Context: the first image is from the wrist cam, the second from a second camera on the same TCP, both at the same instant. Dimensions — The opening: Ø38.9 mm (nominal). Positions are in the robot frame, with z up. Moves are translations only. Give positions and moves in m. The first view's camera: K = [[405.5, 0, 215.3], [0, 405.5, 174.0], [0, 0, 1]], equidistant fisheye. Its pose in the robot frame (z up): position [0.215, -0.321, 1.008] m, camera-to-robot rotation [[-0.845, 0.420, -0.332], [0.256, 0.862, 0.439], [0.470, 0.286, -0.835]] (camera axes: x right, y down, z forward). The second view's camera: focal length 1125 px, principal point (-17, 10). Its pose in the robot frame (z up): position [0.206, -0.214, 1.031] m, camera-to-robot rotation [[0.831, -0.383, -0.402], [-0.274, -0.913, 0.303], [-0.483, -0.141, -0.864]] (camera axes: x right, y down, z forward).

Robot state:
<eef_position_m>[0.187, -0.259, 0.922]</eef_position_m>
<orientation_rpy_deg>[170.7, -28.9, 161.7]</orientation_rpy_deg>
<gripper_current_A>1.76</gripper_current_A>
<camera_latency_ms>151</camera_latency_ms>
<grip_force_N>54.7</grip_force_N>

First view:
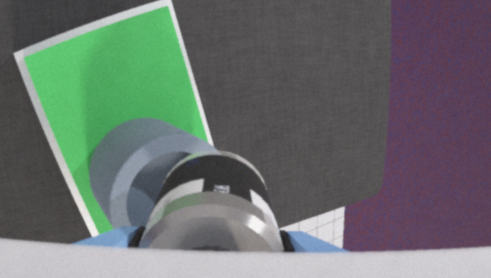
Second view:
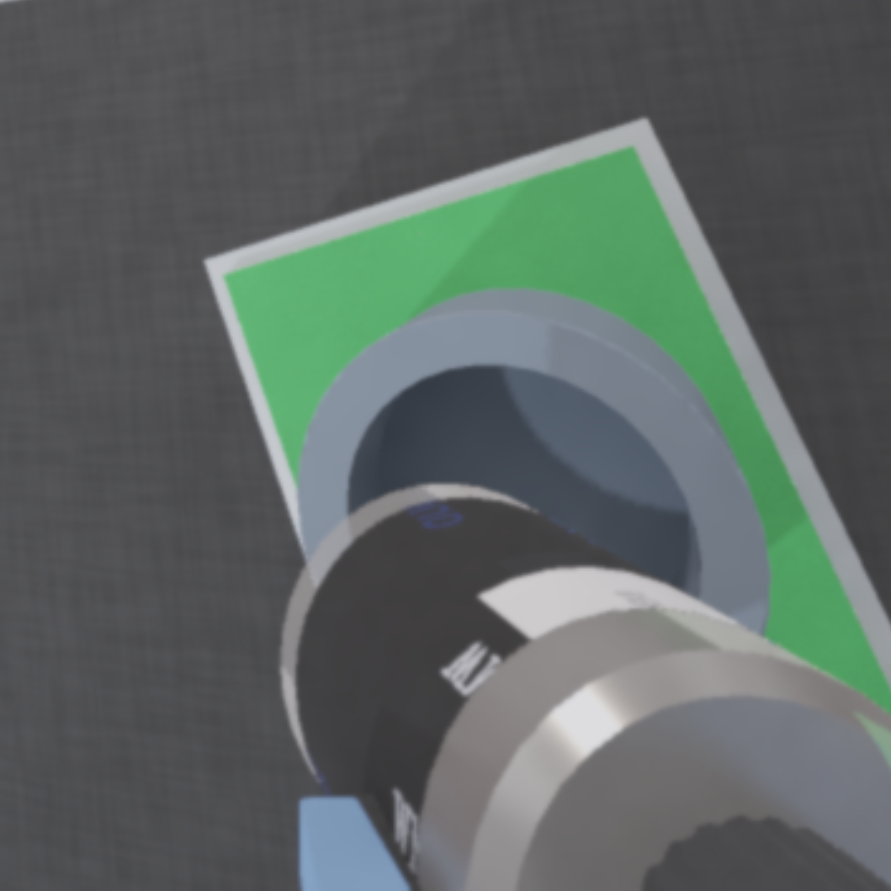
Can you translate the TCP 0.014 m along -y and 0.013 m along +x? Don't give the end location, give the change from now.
[0.013, -0.014, 0.000]
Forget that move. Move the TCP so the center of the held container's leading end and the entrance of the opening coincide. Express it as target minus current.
[0.007, 0.006, -0.023]
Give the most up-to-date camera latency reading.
151 ms
